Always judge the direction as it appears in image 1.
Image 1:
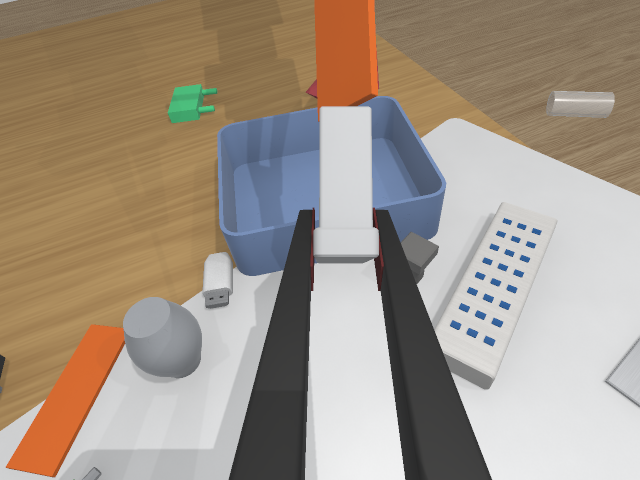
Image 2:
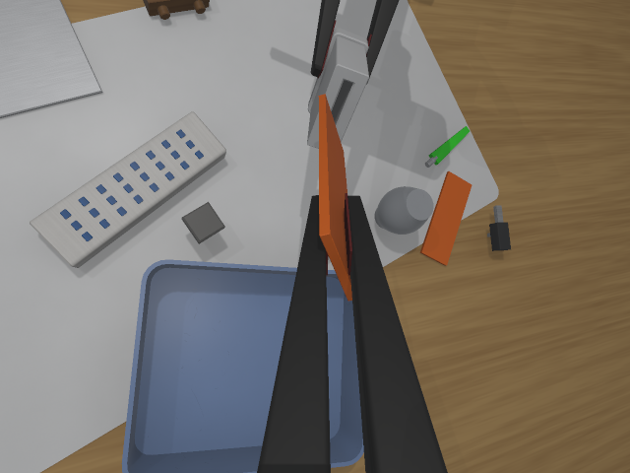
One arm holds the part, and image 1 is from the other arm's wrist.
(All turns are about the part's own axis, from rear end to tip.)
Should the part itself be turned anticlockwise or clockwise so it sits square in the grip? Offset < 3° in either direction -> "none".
Anticlockwise
